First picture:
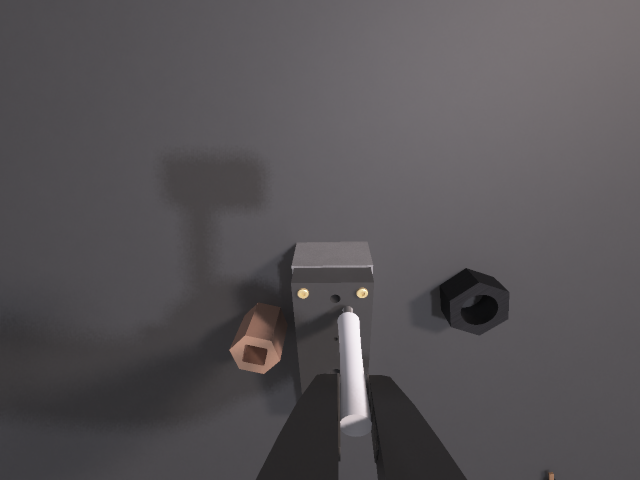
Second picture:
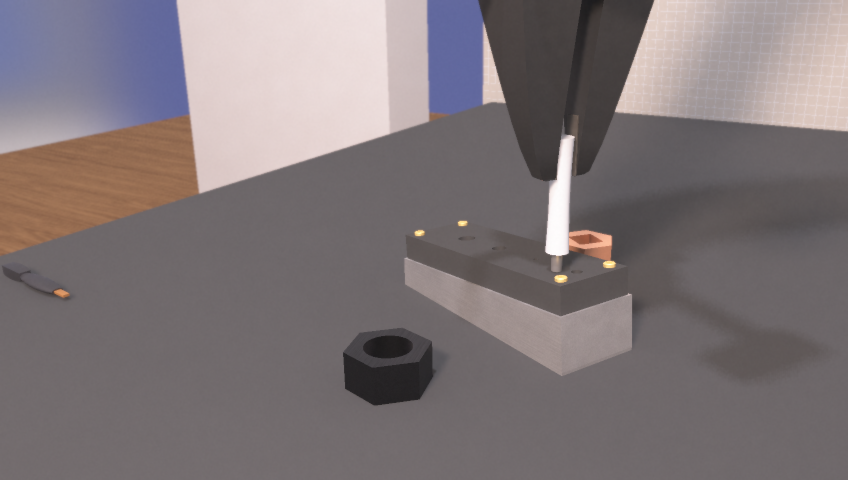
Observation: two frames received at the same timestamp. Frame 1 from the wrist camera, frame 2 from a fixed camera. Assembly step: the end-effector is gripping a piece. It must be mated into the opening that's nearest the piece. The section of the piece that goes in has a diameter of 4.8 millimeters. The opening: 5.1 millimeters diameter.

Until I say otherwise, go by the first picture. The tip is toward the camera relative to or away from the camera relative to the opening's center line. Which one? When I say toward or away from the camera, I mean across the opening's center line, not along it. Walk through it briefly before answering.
The first picture: tip at (347, 309), opening at (335, 298)
The second picture: tip at (556, 270), opening at (576, 271)
Let g be the gap along the axis, d the offset away from the first picture's camera, and s the offset to the right in the first picture
s ≈ 5.8 mm
In the first picture it looks 5.3 mm out along the axis: 0.63 g + 0.78 d - 0.02 s = 5.3
In the second picture it looks 0.7 mm out along the axis: 0.95 g + 0.21 d - 0.22 s = 0.7
Solving: g = 0.7 mm, d = 6.4 mm
=> away
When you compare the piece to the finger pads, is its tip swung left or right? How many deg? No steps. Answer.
0°
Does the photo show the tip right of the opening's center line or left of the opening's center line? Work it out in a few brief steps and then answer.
Tip at (347, 309), opening at (335, 298)
Gap along the axis ≈ 0.6 mm
Pushed straight in, it lands at (347, 308)
Its miss has a component of 11.8 px right
Scale that way ≈ 2.05 px/mm
Offset = 11.8 / 2.05 = 5.8 mm
=> right
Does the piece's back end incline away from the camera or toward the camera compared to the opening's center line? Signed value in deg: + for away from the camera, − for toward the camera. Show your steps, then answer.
If it were straight, the piece would be seen about 41° from end-on
It's seen about 36° from end-on
Its back end leans 41 - 36 = 5° toward the camera, so its tip points away from the camera
=> -5
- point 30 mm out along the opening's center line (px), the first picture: (336, 348)
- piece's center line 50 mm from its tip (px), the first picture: (354, 401)
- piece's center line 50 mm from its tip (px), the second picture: (561, 156)
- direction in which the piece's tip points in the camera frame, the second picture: [0.01, 0.95, 0.32]
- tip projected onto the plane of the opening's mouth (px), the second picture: (556, 271)
